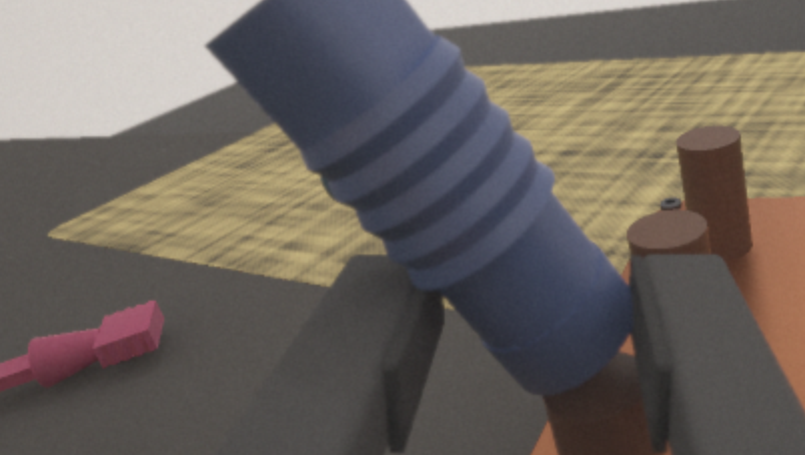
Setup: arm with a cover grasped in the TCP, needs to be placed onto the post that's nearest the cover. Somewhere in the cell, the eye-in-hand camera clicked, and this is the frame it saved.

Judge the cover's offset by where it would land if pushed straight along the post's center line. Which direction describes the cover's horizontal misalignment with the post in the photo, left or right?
Left
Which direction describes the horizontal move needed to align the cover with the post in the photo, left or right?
Right
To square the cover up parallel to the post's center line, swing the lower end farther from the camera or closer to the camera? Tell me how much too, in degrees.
1 deg closer
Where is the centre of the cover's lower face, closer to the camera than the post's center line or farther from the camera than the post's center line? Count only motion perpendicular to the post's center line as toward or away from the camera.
Farther
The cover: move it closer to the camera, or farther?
Closer
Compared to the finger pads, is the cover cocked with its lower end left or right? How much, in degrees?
34 deg right
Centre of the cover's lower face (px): [576, 336]
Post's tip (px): [595, 383]
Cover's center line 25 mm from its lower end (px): [475, 217]
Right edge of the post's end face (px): [648, 371]
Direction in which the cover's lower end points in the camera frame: [0.56, 0.74, 0.38]
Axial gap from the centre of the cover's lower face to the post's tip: 5.5 mm
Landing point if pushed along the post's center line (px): [583, 366]
